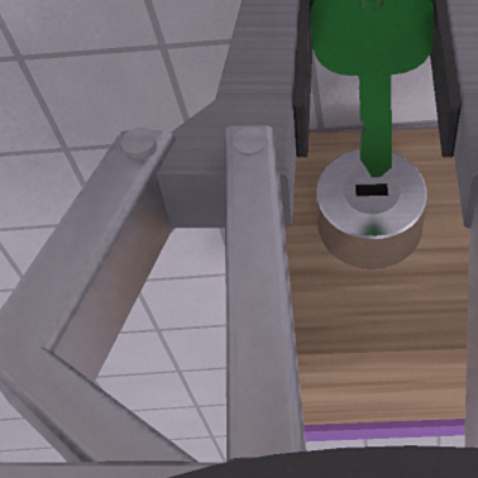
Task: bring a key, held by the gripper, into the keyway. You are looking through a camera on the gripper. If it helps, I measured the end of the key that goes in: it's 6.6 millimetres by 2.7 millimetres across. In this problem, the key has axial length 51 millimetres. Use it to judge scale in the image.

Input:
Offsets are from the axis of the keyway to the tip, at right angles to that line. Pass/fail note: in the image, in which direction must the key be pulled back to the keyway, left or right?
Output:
Left
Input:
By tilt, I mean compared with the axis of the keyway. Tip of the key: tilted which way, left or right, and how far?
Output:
3° to the right
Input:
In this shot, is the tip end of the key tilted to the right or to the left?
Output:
It's tilted to the right.
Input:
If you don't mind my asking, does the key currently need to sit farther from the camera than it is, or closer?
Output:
farther
